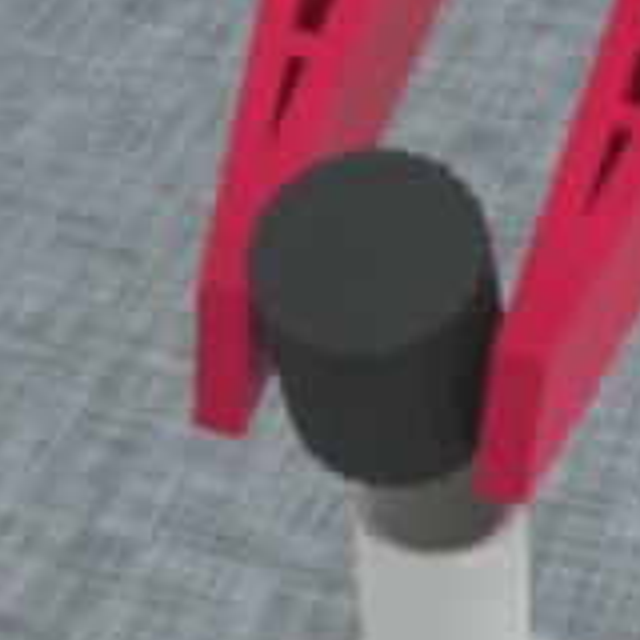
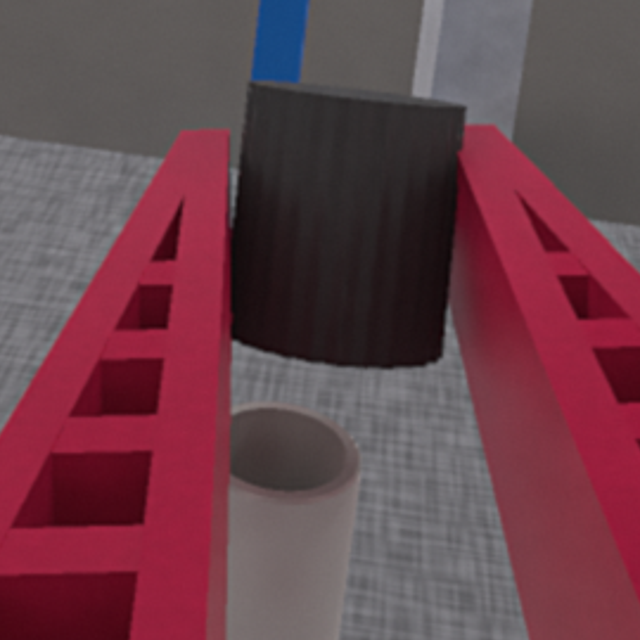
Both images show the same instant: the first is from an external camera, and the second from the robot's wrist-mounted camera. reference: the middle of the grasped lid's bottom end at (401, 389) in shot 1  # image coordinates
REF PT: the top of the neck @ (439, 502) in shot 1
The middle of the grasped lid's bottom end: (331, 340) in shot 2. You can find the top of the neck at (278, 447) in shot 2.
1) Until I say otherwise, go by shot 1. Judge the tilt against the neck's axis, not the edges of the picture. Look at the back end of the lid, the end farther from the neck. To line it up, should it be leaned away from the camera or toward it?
Away

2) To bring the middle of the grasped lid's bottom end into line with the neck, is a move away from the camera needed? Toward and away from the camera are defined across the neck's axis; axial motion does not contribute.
no

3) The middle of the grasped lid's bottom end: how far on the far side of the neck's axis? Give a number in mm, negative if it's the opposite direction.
1.9
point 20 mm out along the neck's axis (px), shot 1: (430, 305)
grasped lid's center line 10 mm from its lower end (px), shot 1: (383, 318)
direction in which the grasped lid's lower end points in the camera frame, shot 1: [0.17, 0.43, 0.89]
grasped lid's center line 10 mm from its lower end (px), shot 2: (345, 209)
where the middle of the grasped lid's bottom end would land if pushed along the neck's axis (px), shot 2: (316, 459)
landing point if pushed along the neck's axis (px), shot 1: (406, 487)

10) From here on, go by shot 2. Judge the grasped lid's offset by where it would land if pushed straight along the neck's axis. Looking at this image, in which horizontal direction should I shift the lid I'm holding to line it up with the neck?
To the left.

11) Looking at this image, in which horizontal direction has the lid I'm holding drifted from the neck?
To the right.
